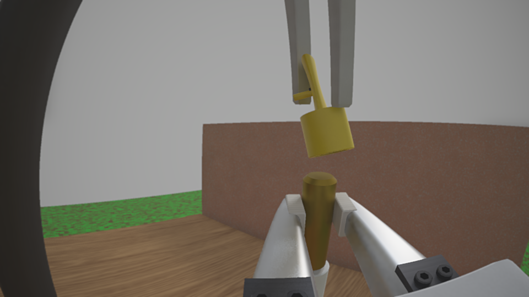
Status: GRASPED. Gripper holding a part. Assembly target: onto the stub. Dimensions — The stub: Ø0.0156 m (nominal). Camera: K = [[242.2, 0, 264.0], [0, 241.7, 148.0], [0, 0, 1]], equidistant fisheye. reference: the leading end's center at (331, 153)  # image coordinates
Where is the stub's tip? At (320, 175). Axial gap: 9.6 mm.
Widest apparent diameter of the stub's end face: 25 px
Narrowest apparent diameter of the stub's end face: 8 px
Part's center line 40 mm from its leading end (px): (311, 72)
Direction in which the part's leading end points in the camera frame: [0.19, 0.97, -0.11]
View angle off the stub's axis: 72°
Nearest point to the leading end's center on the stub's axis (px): (321, 154)
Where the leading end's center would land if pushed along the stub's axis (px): (330, 173)
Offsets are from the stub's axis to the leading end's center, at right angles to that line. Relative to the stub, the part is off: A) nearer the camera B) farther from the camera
B
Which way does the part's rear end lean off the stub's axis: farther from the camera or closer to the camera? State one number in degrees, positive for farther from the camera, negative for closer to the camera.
15
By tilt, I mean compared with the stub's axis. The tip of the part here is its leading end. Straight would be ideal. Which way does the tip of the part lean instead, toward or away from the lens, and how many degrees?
Toward the lens, 15°
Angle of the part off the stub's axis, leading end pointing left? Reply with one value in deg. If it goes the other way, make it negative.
-16
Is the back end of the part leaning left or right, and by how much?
Left, 16°
